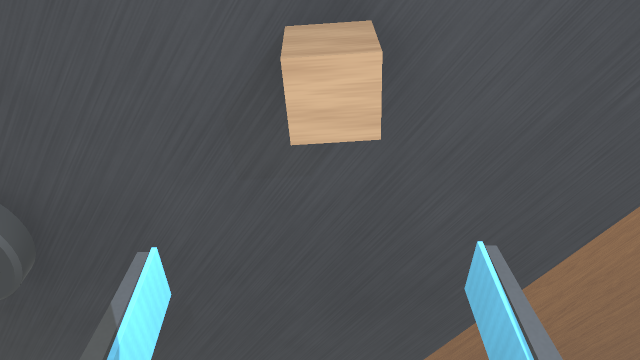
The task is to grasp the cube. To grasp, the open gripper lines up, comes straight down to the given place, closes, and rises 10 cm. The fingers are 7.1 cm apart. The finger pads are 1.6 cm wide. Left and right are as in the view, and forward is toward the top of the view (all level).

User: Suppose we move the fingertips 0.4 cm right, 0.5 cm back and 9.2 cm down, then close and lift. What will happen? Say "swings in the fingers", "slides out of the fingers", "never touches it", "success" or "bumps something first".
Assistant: never touches it

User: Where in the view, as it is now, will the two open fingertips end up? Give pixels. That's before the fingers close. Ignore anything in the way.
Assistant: [237, 107] and [413, 104]

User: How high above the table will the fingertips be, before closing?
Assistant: 4.9 cm
